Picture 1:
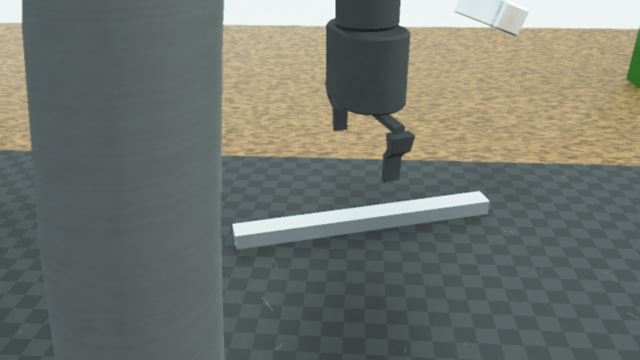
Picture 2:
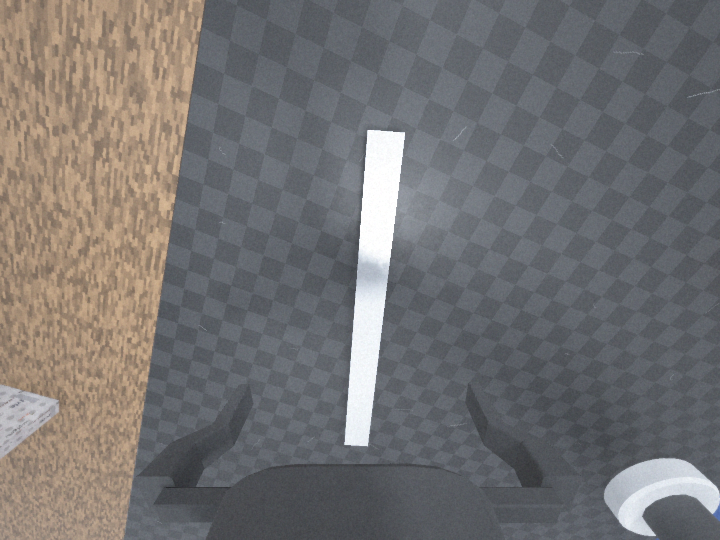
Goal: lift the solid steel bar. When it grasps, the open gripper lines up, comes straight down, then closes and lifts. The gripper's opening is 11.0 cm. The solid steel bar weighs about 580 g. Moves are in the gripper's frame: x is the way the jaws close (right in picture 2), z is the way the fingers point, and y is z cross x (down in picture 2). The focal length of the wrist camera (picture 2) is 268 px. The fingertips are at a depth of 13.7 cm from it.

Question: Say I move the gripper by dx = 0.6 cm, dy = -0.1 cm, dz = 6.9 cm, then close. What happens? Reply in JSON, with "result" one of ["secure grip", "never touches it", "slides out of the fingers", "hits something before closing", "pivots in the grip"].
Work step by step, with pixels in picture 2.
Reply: Open fingertips: (294, 319) and (441, 318)
Their height above the table: 0.6 cm
Way in: clear.
The fingers overlap it by 0.9 cm from their tips.
Width at the pads: 2.1 cm
Once gripped, the pads press on it about 5° from head-on.
Weight: about 580 g
Center of mass: (367, 319), 0.1 cm horizontally from the middle of where it's gripped
The pads can hold that.
Answer: {"result": "secure grip"}

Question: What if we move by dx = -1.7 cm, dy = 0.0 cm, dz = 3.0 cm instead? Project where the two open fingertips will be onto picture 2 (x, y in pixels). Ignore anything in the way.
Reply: (242, 356) and (420, 354)

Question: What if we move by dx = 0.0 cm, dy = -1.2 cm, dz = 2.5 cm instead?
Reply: (264, 344) and (453, 342)
